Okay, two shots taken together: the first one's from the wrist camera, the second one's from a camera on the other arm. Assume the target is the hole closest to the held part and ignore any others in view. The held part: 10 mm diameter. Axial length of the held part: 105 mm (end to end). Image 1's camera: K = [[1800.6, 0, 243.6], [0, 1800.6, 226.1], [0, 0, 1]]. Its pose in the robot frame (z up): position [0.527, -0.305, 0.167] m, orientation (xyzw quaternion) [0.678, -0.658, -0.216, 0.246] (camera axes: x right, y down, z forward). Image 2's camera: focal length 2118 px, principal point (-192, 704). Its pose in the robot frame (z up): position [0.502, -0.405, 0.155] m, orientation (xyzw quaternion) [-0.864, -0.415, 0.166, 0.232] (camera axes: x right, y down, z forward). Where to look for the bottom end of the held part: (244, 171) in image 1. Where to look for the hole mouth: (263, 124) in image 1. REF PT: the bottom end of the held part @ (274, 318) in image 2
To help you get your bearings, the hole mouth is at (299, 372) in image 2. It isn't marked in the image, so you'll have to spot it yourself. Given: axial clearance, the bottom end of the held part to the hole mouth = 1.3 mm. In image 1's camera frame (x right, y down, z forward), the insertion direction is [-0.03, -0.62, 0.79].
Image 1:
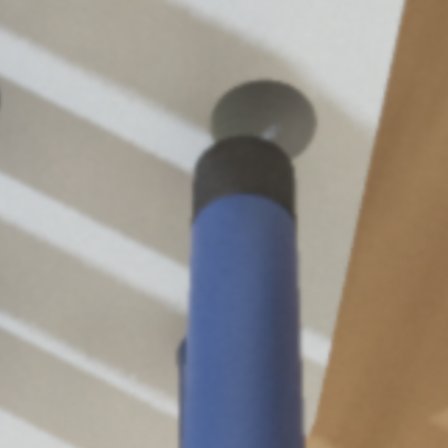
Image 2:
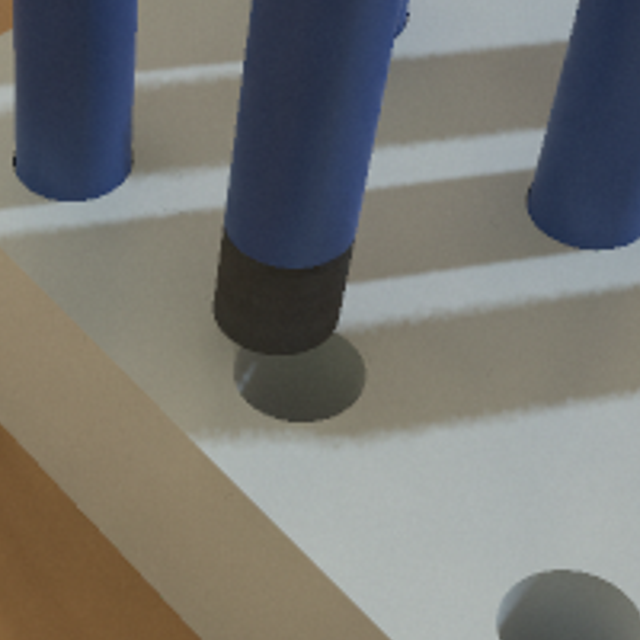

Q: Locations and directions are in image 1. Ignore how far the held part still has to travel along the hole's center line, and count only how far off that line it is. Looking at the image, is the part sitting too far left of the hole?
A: Yes
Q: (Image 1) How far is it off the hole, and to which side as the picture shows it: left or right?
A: 2 mm to the left
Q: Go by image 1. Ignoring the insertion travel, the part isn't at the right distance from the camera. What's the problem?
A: It's too far from the camera.
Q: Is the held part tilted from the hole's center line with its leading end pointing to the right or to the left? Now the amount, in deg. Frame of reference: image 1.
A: Right, 2°
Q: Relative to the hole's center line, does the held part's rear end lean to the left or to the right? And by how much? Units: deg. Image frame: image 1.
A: Left, 2°
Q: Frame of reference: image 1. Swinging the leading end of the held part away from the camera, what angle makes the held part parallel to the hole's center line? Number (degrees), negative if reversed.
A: 0
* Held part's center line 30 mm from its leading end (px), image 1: (244, 379)
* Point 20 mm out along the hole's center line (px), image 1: (272, 254)
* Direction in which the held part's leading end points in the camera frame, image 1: [0.00, -0.61, 0.79]
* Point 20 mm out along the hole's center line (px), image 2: (326, 186)
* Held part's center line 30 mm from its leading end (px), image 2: (324, 11)
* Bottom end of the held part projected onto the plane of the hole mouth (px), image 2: (273, 329)
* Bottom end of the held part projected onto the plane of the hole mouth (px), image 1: (243, 163)
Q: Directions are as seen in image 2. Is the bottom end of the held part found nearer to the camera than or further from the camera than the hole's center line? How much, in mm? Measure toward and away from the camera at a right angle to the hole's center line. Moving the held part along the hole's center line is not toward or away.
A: Further, 4 mm
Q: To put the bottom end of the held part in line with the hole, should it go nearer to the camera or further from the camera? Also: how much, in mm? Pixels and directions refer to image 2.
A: Nearer, 4 mm
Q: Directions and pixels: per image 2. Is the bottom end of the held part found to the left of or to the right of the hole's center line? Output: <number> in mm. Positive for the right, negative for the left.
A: -2
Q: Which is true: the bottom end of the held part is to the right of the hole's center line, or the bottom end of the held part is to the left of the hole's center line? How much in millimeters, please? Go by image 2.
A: Left, 2 mm
